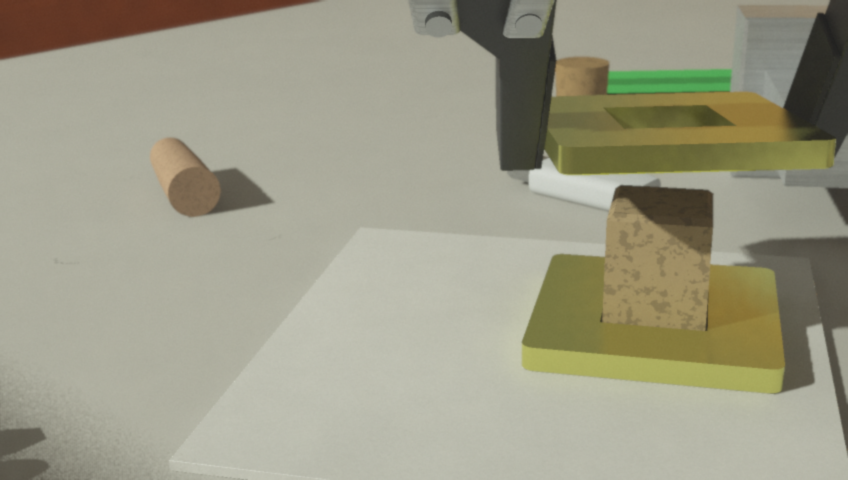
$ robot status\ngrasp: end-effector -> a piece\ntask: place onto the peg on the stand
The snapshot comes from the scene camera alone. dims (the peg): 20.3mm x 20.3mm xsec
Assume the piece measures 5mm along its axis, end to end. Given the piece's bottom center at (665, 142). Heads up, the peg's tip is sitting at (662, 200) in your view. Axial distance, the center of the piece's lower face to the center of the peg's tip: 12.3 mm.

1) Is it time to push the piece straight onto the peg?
No. Tilt the piece's top 4° nearer to the camera, pivoting on its bottom. Turn it 16° clockwise, as seen from its top. Then slide it straight on.
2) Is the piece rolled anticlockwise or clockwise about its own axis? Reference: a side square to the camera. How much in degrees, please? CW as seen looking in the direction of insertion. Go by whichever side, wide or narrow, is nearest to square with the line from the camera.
anticlockwise, 14°
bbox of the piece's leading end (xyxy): [525, 115, 837, 176]
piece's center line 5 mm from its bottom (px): (666, 117)
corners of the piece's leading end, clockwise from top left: (525, 120), (751, 115), (837, 168), (559, 176)
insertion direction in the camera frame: [0.02, 0.93, 0.36]
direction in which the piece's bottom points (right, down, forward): [0.02, 0.95, 0.30]
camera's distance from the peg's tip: 23.3 cm
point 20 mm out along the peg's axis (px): (667, 104)
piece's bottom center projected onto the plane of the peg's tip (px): (662, 201)
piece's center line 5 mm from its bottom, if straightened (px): (667, 117)
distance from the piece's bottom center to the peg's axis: 0 mm
